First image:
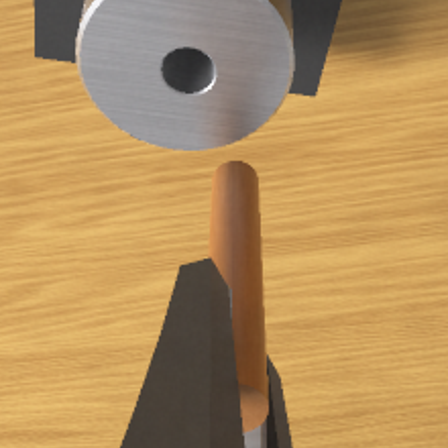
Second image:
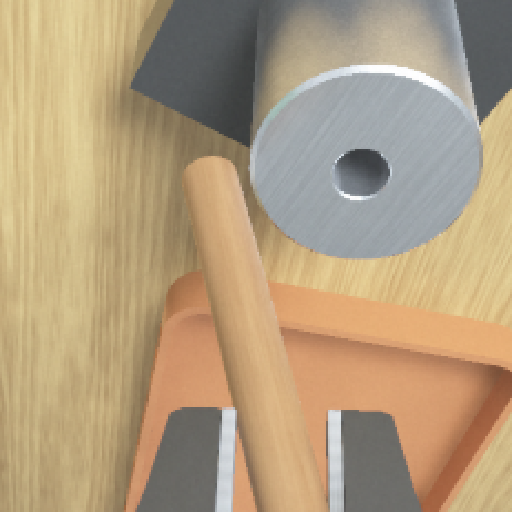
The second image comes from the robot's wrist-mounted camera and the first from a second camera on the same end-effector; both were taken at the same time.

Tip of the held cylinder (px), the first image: (235, 181)
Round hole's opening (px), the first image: (188, 72)
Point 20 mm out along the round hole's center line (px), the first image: (182, 147)
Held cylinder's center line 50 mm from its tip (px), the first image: (235, 341)
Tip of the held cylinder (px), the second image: (209, 178)
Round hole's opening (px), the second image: (361, 174)
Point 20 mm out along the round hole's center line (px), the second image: (366, 257)
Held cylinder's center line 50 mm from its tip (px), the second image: (274, 437)
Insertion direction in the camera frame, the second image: [0.00, -0.78, 0.63]
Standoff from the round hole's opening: 2 mm
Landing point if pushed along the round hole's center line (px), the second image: (210, 169)
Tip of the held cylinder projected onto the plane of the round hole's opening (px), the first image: (235, 173)

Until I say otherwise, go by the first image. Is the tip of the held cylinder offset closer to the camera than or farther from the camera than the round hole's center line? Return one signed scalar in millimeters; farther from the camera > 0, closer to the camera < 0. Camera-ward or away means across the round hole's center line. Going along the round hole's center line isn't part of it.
23

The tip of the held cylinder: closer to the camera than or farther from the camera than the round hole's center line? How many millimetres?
Farther, 23 mm

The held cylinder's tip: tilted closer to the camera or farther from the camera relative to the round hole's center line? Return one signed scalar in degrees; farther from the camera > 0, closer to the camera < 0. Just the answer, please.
14

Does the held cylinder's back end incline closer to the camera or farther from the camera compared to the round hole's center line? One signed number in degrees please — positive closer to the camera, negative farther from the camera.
14

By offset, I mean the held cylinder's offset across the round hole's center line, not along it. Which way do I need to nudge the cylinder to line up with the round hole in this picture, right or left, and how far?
Left, 9 mm

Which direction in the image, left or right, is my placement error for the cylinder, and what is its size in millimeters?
Right, 9 mm

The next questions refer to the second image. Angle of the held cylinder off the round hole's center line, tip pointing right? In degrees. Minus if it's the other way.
-13
